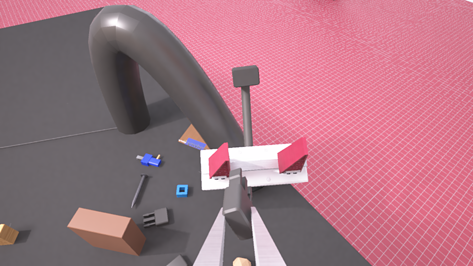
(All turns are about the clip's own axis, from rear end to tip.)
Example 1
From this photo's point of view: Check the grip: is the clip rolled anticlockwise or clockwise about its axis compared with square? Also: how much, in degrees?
anticlockwise, 23°
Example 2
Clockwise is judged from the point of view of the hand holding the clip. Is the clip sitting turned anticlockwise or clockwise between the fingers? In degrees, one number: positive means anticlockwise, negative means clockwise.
+23
